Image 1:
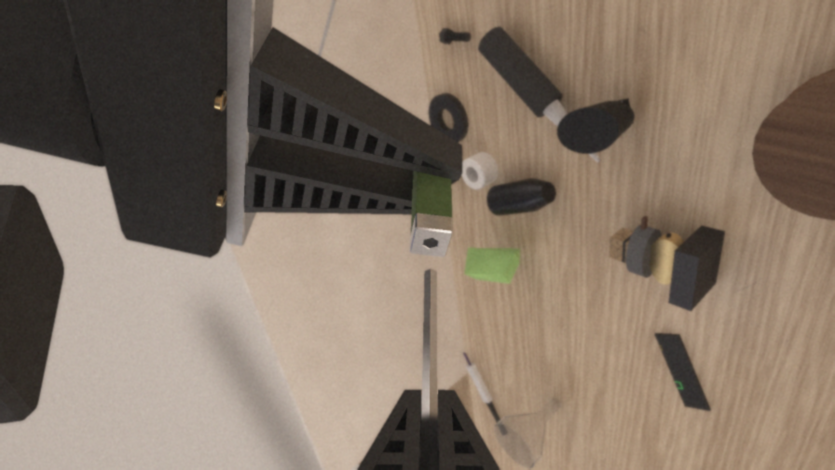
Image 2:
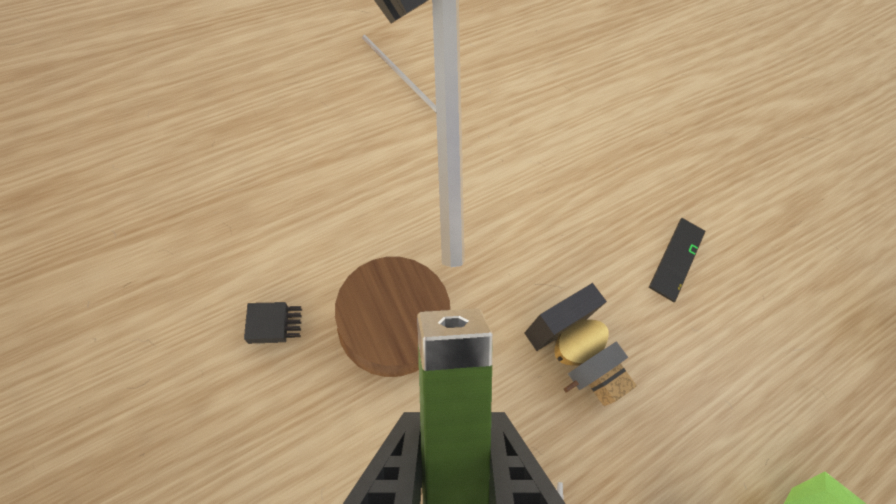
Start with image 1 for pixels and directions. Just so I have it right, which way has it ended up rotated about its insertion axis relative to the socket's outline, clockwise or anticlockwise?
Anticlockwise
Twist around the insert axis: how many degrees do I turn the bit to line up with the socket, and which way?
10°, clockwise
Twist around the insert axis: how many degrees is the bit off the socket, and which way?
10°, counterclockwise
